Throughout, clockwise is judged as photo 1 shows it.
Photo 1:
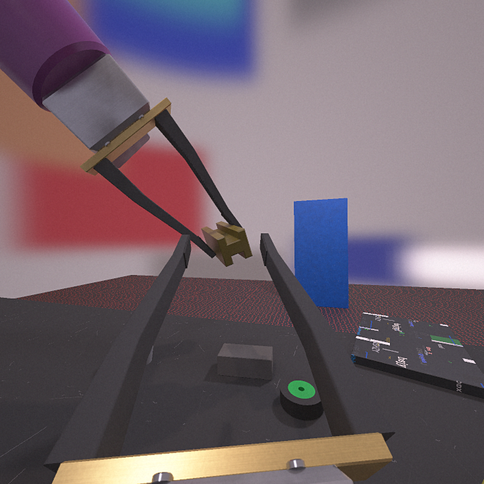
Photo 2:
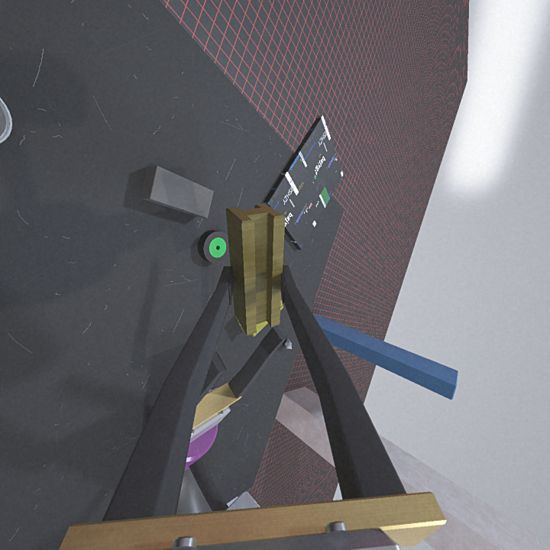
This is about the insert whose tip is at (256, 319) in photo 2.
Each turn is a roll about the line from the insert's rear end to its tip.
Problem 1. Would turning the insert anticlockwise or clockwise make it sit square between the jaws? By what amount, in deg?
Anticlockwise, 24 degrees
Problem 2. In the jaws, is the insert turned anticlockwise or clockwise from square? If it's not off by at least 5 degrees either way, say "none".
Clockwise
